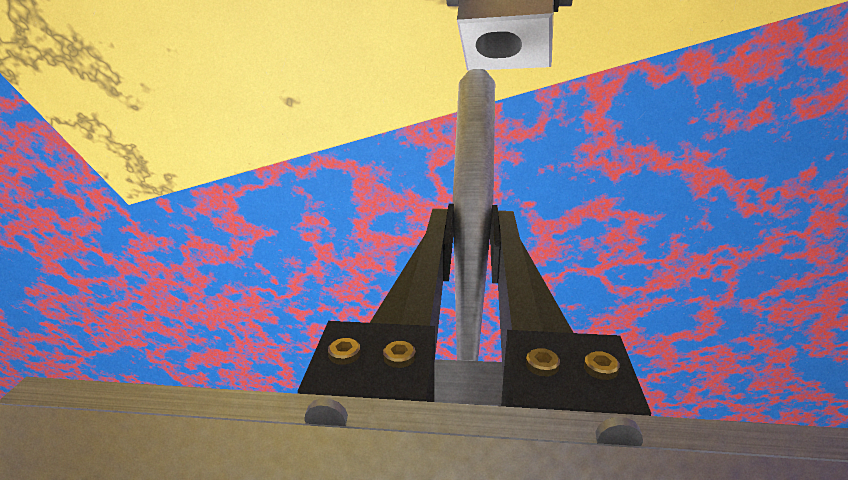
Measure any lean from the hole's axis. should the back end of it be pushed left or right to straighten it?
left

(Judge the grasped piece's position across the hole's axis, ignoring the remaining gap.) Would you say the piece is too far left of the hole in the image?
Yes

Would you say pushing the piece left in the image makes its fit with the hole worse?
Yes

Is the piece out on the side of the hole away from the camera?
Yes

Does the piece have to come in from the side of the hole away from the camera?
Yes

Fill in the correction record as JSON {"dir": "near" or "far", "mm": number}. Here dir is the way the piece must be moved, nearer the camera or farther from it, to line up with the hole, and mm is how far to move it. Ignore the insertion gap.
{"dir": "near", "mm": 1}

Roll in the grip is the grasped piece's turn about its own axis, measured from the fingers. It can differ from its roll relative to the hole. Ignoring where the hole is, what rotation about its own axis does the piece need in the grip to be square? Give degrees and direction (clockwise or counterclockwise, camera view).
5° clockwise

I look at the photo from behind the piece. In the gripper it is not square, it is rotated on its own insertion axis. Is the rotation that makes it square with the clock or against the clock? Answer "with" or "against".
with

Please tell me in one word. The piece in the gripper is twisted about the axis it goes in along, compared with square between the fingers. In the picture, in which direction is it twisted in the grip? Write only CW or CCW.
CCW

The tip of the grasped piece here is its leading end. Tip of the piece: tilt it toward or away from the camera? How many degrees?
Toward, 3°

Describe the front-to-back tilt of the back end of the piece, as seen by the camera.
Leaning toward the camera
